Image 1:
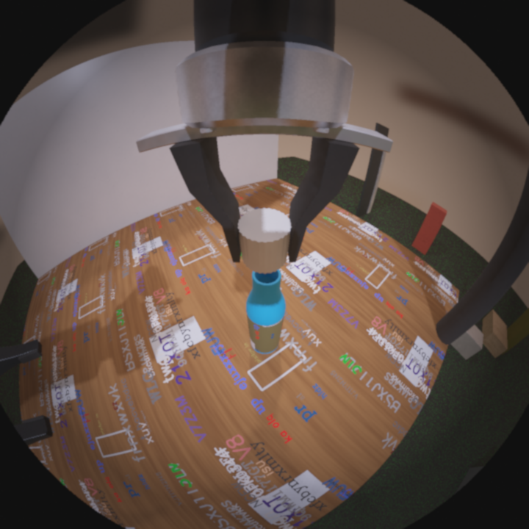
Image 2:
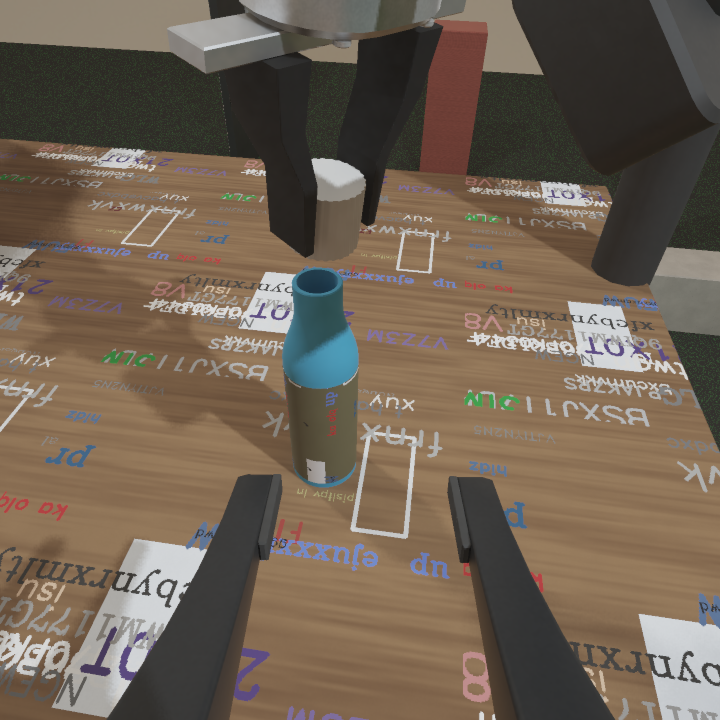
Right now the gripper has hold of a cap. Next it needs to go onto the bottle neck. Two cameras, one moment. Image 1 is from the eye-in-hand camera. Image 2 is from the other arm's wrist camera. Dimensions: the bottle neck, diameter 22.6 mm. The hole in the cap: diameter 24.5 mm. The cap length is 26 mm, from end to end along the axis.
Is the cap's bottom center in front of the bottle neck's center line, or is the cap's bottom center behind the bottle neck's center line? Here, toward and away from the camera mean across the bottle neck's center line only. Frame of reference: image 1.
In front
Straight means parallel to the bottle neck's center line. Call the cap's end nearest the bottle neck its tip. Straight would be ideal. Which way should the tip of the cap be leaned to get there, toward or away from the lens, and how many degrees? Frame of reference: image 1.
Toward the lens, 8°
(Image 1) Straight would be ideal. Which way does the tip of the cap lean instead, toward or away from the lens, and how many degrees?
Away from the lens, 8°
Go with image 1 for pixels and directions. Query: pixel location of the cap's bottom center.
(264, 255)
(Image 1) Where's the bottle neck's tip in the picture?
(266, 274)
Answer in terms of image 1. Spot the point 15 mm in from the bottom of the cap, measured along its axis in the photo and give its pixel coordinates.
(264, 238)
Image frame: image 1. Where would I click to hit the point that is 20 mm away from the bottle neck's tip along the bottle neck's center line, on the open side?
(267, 254)
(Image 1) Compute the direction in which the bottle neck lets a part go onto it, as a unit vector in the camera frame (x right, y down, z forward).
[-0.01, 0.72, 0.69]
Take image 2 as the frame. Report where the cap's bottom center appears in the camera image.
(322, 238)
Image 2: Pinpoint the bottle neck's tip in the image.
(317, 281)
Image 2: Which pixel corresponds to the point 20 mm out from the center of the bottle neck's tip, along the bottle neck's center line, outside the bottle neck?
(315, 240)
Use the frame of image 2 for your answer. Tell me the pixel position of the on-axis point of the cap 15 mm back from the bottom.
(324, 205)
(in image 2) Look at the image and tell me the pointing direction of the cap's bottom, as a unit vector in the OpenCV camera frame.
[-0.11, 0.65, 0.75]
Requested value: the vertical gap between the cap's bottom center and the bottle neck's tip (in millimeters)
24.6
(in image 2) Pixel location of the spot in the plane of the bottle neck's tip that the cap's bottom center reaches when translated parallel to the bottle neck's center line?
(323, 288)
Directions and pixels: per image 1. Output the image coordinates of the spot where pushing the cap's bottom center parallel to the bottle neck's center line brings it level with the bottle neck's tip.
(264, 280)
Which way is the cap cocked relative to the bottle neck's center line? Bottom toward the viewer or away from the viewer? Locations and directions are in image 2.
Away
